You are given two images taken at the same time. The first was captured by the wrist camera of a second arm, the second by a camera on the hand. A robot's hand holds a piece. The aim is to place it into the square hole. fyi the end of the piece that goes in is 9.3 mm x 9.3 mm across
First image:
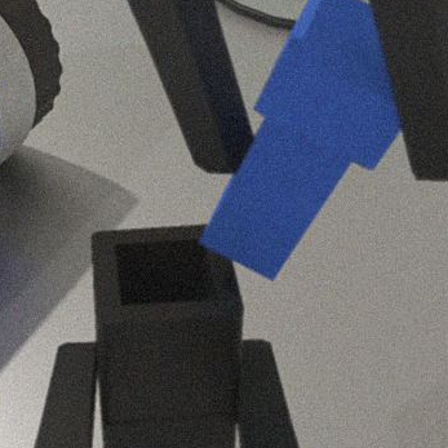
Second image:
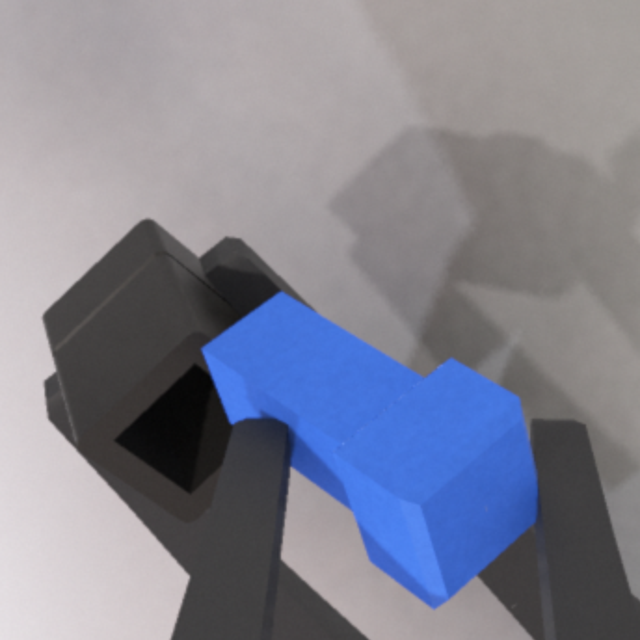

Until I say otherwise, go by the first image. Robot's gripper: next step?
Swing the piece's back end 19.1° left and 9.6° away from the camera, pivoting on its tip. Roll it 24.7° counterclockwise, as seen from its back end. Move the piece 9.2 mm left and 4.1 mm toward the camera. Then guide it straight in.
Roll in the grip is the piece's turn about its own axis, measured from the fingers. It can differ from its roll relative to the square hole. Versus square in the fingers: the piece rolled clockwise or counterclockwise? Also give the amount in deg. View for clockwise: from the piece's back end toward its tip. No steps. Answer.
Counterclockwise, 16.7°
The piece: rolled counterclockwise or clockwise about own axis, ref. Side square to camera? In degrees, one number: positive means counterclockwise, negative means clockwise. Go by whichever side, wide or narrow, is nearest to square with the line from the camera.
5.7
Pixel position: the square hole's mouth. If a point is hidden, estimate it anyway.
[164, 270]
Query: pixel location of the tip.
[246, 236]
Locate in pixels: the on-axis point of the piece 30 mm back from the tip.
[363, 43]
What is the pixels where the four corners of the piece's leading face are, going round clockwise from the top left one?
[222, 193], [292, 229], [272, 282], [198, 244]
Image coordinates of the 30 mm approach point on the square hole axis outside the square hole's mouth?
[164, 34]
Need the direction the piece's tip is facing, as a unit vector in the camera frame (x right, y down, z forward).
[-0.32, 0.66, 0.68]
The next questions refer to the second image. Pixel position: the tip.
[254, 356]
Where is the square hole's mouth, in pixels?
[192, 430]
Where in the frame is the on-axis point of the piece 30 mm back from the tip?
[478, 505]
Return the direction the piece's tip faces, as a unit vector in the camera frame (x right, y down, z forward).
[-0.67, -0.31, 0.67]
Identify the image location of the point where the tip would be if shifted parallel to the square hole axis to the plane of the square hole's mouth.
[248, 344]
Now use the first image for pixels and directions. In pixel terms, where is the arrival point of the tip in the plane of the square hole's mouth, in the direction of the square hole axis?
[245, 250]
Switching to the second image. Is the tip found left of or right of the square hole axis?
Right
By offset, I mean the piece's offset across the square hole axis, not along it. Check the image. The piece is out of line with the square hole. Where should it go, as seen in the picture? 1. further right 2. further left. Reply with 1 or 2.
2
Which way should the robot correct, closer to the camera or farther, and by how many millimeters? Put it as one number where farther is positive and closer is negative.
+6.3 mm
